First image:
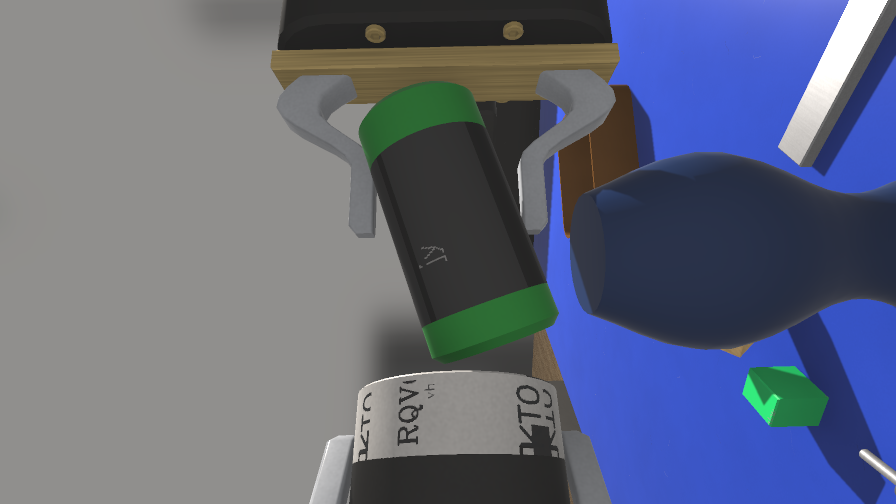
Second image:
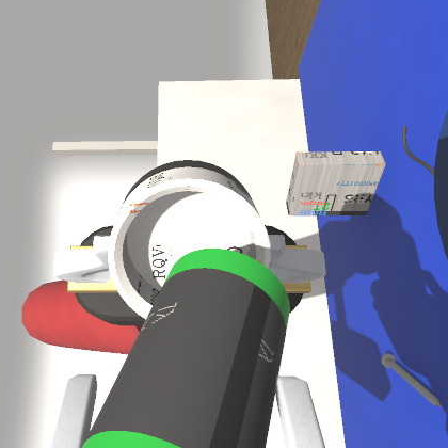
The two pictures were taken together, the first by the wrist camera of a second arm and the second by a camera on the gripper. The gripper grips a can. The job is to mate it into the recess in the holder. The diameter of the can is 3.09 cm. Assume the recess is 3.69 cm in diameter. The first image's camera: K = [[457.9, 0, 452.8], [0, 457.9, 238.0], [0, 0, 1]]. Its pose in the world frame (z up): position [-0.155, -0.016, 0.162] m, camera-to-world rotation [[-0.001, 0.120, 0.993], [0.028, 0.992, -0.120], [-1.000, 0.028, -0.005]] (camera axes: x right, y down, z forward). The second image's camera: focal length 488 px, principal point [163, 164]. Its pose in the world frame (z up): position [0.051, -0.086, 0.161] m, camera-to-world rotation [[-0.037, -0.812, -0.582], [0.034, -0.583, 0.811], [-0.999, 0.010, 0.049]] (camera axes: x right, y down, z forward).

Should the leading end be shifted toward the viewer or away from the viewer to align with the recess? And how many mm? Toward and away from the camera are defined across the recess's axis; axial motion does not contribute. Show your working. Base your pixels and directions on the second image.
The second image: leading end at [228, 292], recess at [189, 258]
The first image: leading end at [498, 343], recess at [457, 394]
Let g be the gap along the axis, d the offset away from the second image's camera, and s the offset to the right in the second image
s ≈ 9.1 mm
In the second image it looks 8.6 mm out along the axis: 0.4 g + 0.91 d - 0.08 s = 8.6
In the first image it looks 10.8 mm out along the axis: 0.98 g + 0.19 d - 0.02 s = 10.8
Solving: g = 10.1 mm, d = 5.8 mm
So: 5.8 mm toward
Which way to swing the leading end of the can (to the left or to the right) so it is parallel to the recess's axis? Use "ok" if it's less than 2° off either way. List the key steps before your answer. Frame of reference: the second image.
Leading end at [228, 292]
30 mm back along its center line: [193, 395]
If it were straight, that would be at [242, 366]
The difference has a component of 52.1 px to the left
At about 5.07 px/mm, that's 52.1 / 5.07 = 10.3 mm
Its back end leans asin(10.3 / 30) = 20° that way, so its leading end points to the right
So: Left
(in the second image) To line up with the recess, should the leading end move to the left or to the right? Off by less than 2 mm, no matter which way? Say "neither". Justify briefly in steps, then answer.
Leading end at [228, 292], recess at [189, 258]
Gap along the axis ≈ 10.1 mm
Pushed straight in, it lands at [224, 274]
Its miss has a component of 33.7 px to the right
Scale that way ≈ 3.69 px/mm
Offset = 33.7 / 3.69 = 9.1 mm
So: Left
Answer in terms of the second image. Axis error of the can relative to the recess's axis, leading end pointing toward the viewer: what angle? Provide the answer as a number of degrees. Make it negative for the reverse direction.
16
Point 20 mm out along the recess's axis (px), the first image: [455, 311]
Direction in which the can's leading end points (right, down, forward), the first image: [0.33, 0.92, -0.20]
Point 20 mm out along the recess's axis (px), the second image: [190, 293]
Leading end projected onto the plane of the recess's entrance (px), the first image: [501, 388]
